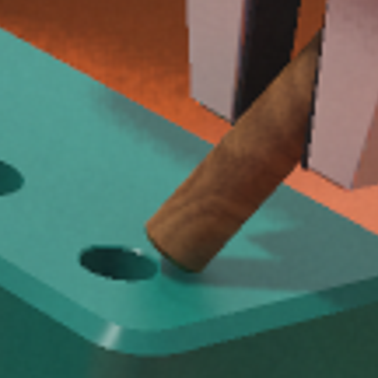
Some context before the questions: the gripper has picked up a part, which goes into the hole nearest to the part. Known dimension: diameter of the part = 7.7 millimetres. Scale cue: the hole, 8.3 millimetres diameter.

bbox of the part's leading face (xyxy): [146, 232, 191, 272]
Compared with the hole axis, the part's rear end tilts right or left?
right
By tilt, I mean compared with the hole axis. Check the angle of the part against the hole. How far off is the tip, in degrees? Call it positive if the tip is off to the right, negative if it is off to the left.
-31°
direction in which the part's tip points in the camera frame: [-0.60, 0.73, 0.32]
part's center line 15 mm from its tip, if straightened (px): (191,121)
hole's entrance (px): (119,262)
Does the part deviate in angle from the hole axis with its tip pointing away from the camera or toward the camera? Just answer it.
toward
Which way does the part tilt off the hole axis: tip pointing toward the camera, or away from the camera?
toward
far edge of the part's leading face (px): (168,243)
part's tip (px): (168,252)
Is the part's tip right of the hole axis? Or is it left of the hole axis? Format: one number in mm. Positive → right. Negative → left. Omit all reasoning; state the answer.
4.9
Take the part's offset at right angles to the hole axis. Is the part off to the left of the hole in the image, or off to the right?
It's off to the right.
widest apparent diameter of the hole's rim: 80 px
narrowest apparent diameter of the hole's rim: 32 px
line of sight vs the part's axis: 77 degrees
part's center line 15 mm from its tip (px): (264,146)
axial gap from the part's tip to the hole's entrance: 1.8 mm
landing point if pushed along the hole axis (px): (166,268)
